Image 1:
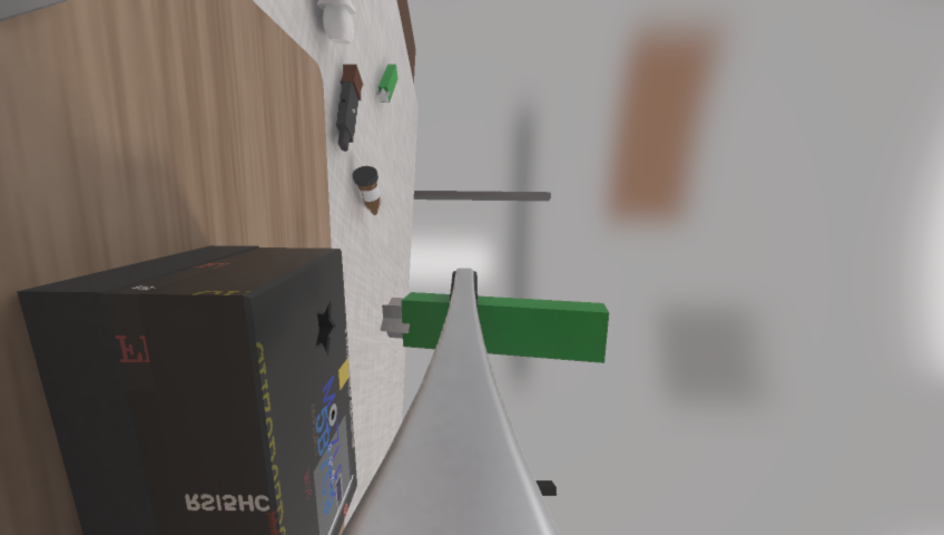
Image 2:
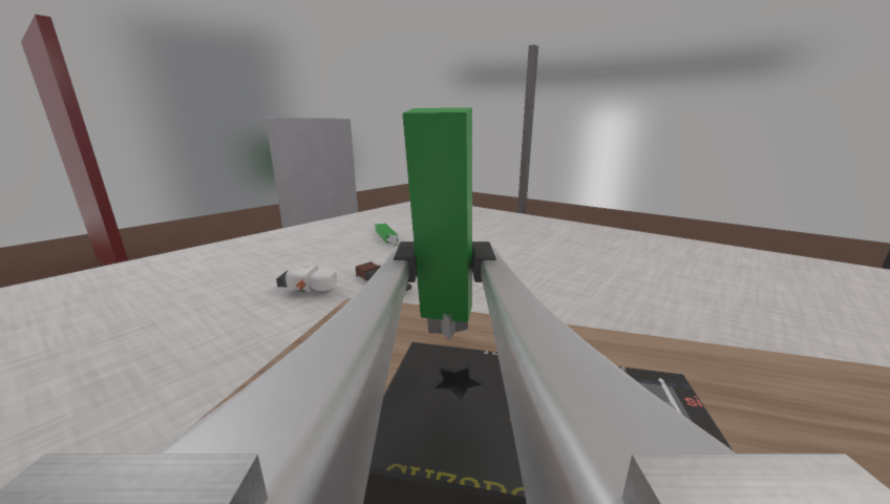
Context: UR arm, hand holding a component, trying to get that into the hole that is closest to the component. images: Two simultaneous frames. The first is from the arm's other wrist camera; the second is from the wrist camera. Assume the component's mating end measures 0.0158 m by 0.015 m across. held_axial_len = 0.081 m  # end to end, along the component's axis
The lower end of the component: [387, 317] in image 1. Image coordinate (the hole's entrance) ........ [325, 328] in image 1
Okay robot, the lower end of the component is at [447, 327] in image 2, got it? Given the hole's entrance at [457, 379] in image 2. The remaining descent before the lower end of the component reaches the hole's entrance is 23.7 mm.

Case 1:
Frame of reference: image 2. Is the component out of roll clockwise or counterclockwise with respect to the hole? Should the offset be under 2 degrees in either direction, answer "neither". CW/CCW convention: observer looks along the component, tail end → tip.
neither

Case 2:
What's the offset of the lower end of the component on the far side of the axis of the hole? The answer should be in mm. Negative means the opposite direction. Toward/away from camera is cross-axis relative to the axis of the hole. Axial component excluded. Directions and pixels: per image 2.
2.1

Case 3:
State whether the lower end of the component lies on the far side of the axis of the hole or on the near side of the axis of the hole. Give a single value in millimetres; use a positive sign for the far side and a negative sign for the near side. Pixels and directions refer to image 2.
2.1

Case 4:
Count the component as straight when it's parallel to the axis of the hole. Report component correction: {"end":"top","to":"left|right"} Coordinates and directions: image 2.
{"end":"top","to":"right"}

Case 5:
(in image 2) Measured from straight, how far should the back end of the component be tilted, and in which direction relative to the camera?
9°, away from the camera

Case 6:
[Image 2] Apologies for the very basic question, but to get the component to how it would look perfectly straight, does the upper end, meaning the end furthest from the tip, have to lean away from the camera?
Yes
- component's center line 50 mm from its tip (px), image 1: [516, 326]
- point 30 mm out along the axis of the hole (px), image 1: [403, 329]
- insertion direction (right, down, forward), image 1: [-1.00, -0.01, 0.00]
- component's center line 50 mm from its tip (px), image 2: [442, 209]
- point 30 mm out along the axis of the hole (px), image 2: [458, 316]
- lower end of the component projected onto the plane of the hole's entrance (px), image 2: [447, 376]
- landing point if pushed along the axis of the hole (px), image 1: [326, 316]
